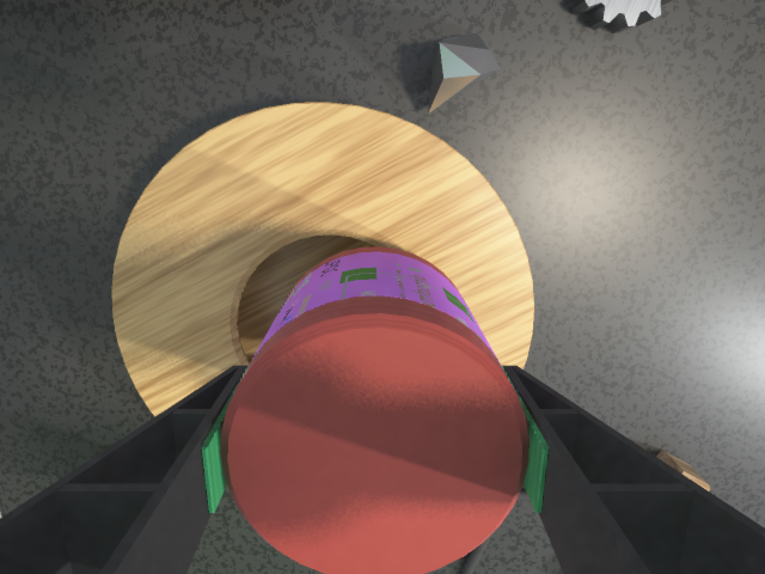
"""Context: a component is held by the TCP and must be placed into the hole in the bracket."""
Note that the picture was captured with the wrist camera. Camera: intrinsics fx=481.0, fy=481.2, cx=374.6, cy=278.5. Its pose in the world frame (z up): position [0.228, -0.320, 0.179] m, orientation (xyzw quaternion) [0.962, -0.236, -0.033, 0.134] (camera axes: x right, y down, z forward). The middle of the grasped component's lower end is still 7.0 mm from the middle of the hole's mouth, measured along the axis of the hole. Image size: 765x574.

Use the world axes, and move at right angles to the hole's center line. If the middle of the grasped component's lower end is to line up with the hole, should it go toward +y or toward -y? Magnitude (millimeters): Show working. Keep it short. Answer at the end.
Move to the right ≈ -14.7 mm, along [0.82, -0.57, 0.00]
Move away from the viewer ≈ 1.2 mm, along [-0.57, -0.82, 0.00]
y: -14.7 × -0.57 + 1.2 × -0.82 = 7.4 mm
Answer: 7.4 mm +y
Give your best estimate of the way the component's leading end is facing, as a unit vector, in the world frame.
[0.00, 0.00, -1.00]
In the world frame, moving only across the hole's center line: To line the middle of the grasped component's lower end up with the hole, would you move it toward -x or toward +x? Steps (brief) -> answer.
Move to the right ≈ -14.7 mm, along [0.82, -0.57, 0.00]
Move away from the viewer ≈ 1.2 mm, along [-0.57, -0.82, 0.00]
x: -14.7 × 0.82 + 1.2 × -0.57 = -12.7 mm
Answer: -x
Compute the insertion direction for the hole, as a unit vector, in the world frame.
[0.00, 0.00, -1.00]
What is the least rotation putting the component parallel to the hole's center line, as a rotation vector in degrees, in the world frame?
[0, 0, 0]
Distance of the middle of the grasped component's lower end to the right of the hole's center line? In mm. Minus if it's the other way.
14.7
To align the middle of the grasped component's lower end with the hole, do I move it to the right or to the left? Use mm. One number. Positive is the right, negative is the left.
-14.7
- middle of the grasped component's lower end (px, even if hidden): [375, 339]
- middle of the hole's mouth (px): [331, 329]
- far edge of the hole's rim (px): [322, 412]
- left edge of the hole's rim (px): [236, 318]
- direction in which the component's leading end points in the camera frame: [0.00, -0.27, 0.96]
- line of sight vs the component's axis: 23°
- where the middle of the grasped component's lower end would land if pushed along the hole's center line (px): [375, 331]
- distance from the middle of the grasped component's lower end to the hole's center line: 14.8 mm
